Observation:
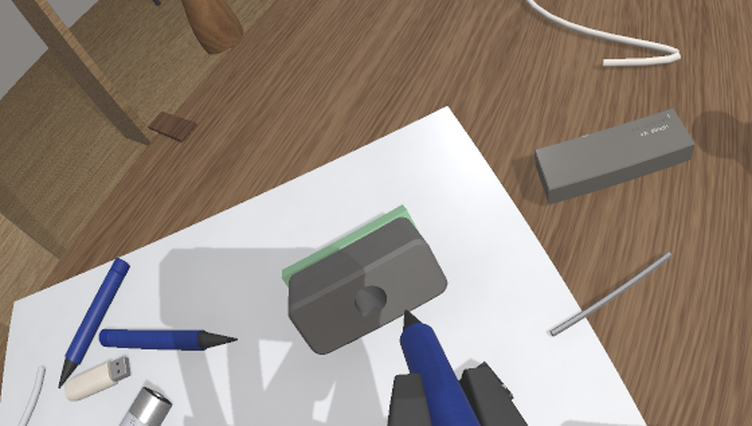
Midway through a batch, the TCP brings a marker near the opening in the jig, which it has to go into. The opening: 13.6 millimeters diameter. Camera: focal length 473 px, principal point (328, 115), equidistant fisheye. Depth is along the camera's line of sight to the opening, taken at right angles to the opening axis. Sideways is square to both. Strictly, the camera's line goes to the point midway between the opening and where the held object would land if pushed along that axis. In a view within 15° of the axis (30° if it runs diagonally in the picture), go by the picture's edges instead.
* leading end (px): (406, 310)
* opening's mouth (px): (370, 300)
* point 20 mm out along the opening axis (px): (378, 324)
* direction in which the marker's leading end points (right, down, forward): [-0.02, -0.03, 1.00]
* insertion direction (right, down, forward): [-0.06, -0.08, 0.99]
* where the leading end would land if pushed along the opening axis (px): (393, 283)
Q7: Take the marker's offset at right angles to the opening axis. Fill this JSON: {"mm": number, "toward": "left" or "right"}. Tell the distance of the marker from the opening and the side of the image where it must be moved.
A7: {"mm": 11.1, "toward": "left"}
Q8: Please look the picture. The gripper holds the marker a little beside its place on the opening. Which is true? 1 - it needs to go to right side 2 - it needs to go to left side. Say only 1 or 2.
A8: 2
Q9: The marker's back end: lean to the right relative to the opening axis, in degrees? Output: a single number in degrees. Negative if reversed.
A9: -1.5
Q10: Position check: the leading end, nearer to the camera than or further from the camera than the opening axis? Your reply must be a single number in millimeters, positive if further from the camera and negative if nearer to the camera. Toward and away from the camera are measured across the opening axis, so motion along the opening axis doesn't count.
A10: -3.6
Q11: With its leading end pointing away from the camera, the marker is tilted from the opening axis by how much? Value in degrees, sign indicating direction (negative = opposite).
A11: 3.6
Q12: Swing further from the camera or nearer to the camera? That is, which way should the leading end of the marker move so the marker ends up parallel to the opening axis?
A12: nearer
